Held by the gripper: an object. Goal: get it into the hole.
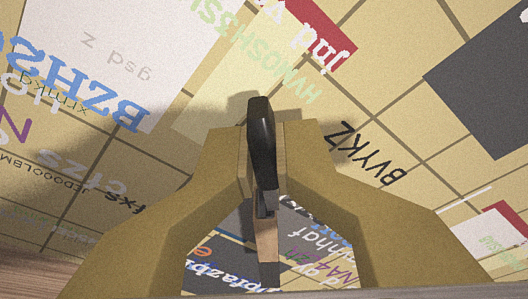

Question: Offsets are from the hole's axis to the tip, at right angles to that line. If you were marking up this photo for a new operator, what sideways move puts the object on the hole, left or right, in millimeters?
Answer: Left, 3 mm

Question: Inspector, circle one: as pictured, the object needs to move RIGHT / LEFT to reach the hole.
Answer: Left

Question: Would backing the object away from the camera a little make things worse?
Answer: Yes

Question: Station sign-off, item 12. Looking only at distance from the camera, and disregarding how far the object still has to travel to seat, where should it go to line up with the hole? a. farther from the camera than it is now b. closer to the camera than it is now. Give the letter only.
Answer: b

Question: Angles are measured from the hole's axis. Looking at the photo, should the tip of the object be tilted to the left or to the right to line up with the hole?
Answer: To the left.
